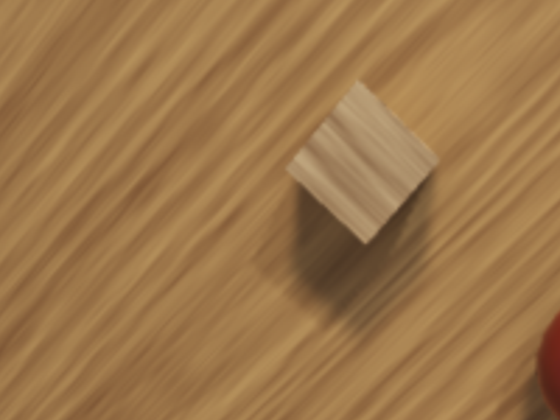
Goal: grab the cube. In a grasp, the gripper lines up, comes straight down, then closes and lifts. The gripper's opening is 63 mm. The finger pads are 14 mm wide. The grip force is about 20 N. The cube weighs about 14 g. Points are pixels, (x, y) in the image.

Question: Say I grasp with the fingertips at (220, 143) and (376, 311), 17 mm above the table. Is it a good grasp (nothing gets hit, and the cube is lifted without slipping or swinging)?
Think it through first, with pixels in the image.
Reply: Way in: clear.
Between the pads: nothing. They close 3 mm to the side of it.
Answer: No
